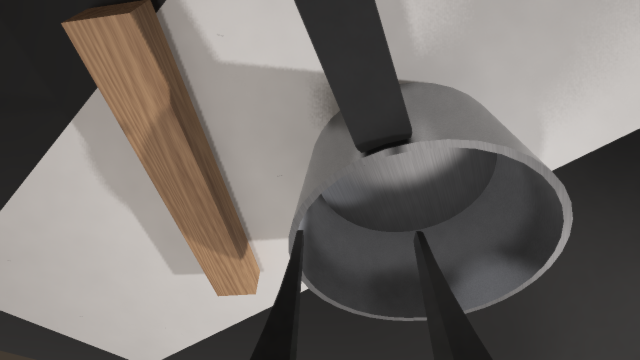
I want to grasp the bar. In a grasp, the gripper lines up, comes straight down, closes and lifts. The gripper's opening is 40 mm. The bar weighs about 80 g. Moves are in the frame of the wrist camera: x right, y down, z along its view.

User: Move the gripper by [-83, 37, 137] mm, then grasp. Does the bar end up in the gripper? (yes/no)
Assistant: yes

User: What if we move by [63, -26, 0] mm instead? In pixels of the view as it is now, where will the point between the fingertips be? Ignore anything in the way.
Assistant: [532, 162]

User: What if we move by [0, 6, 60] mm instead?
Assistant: [346, 228]

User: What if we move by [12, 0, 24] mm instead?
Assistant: [379, 226]

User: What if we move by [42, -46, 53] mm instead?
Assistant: [429, 129]
